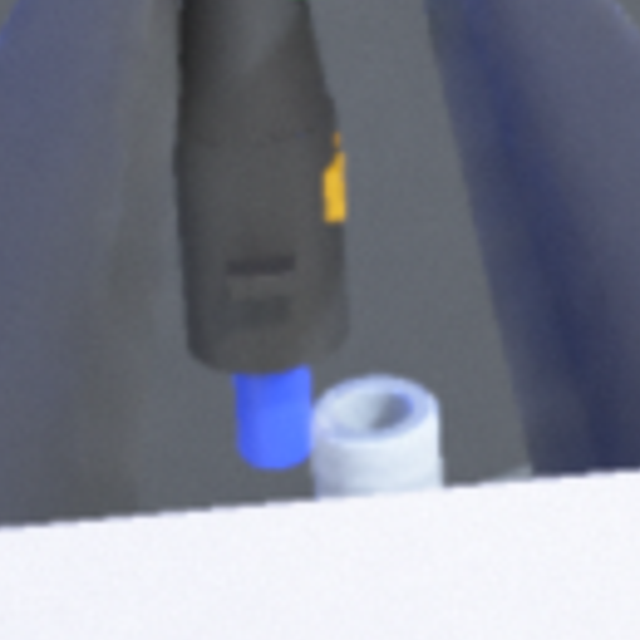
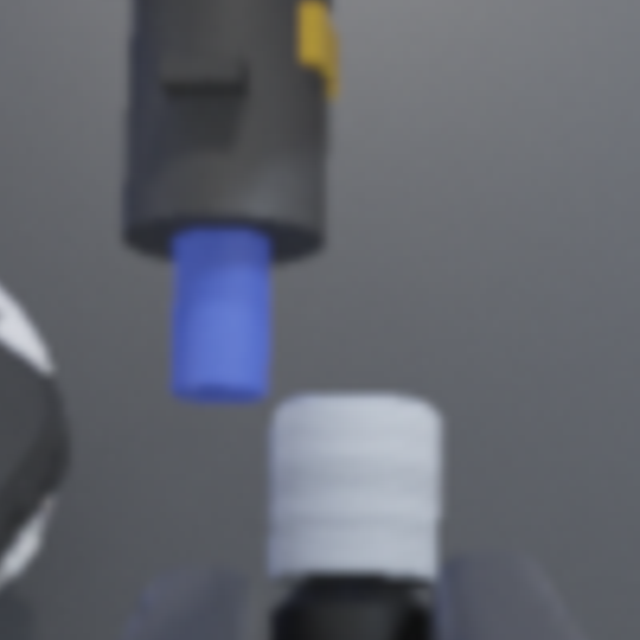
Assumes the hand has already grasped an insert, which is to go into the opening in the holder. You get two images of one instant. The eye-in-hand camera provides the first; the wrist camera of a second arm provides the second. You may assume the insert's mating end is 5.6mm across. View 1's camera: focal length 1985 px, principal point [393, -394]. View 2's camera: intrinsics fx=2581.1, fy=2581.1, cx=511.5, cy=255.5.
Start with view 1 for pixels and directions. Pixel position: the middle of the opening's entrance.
[373, 408]
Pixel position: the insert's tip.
[276, 447]
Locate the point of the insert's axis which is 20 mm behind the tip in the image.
[258, 200]
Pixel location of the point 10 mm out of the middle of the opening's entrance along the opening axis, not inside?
[365, 289]
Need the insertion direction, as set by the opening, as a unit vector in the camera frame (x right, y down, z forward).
[0.06, 0.99, 0.15]
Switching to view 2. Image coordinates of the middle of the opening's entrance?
[356, 410]
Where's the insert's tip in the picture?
[218, 394]
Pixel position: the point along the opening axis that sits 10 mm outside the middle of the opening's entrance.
[359, 252]
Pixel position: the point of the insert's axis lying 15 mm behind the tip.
[226, 153]
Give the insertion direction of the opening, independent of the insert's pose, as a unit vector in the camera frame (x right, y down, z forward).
[0.00, 0.97, -0.26]
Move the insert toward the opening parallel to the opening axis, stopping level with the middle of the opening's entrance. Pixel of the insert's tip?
[218, 397]
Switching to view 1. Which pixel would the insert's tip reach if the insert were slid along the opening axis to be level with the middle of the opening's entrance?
[277, 449]
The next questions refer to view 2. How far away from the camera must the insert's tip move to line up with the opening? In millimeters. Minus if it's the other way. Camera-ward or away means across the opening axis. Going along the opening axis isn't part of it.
3.2
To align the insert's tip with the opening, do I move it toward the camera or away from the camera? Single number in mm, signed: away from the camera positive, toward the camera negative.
3.2
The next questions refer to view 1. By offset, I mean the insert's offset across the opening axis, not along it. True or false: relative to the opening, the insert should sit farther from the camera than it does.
True
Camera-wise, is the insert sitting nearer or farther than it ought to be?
nearer
